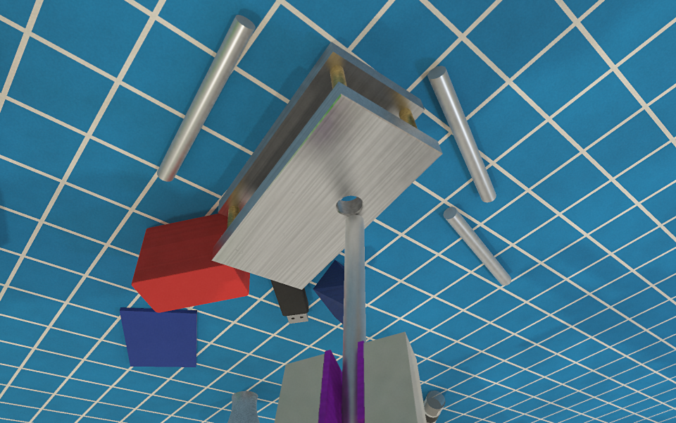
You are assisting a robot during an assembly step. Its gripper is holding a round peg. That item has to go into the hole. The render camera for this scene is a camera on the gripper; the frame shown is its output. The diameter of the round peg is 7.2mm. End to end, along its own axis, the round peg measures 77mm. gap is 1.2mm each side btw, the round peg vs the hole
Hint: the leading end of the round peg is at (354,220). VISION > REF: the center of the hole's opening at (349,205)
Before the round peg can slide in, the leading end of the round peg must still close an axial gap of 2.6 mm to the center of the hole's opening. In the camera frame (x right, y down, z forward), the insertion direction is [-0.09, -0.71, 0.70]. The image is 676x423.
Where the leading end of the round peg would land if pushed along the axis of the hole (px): (353,216)
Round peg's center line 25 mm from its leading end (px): (354,276)

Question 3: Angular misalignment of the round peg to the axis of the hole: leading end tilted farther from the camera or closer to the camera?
Closer
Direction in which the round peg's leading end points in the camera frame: [0.03, -0.75, 0.66]
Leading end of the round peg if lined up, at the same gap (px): (350,210)

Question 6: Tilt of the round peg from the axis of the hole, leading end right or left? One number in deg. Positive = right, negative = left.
7.2

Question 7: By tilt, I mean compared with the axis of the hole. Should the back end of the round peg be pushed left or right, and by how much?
Right, 7.2°

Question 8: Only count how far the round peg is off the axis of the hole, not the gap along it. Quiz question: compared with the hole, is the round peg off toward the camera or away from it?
Away from it
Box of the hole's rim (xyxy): [336, 196, 362, 214]
